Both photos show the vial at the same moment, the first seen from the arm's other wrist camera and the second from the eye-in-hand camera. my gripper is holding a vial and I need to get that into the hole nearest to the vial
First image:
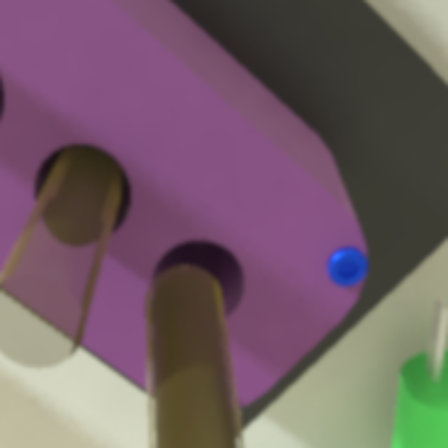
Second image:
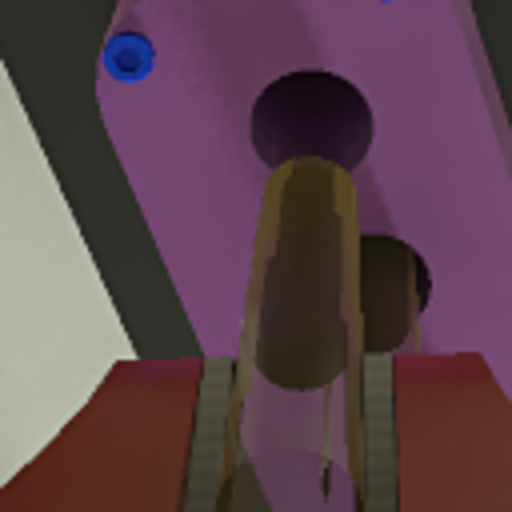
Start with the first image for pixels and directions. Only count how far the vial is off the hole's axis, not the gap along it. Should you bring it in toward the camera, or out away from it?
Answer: Out away from it
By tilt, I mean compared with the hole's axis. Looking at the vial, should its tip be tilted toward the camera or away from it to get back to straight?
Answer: away
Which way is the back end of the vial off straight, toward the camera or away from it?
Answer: Away from the camera, by 7°.
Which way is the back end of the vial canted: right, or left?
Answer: It's canted right.
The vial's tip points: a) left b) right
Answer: a
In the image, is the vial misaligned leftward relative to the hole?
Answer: Yes
